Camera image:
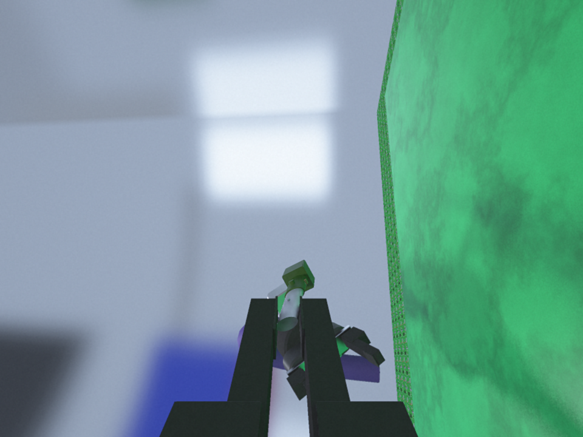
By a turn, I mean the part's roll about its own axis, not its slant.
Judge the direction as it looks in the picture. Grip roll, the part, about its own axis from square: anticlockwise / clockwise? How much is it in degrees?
Anticlockwise, 29 deg
